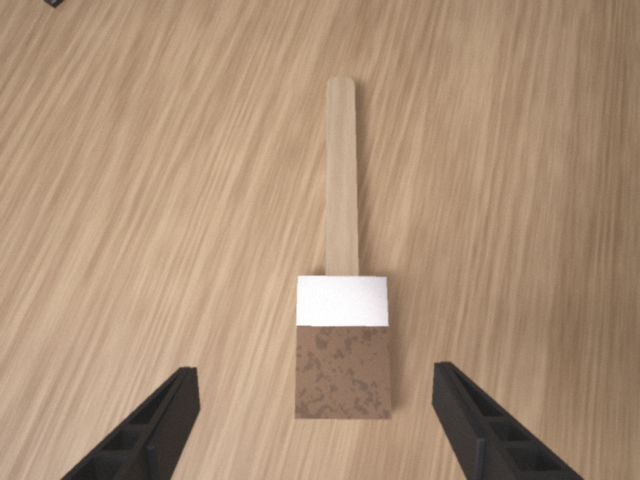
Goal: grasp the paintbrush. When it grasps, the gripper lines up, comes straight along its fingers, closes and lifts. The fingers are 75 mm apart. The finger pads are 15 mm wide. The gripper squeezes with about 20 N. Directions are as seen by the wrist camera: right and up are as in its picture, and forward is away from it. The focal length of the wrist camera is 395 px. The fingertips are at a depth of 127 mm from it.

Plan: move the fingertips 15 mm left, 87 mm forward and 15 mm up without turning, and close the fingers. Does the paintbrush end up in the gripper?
No

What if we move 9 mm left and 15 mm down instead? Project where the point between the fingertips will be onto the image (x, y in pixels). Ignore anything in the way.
[287, 432]

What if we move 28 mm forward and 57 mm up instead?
[317, 215]

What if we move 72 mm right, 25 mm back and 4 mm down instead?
[592, 435]

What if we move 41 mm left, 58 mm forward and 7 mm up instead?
[229, 325]
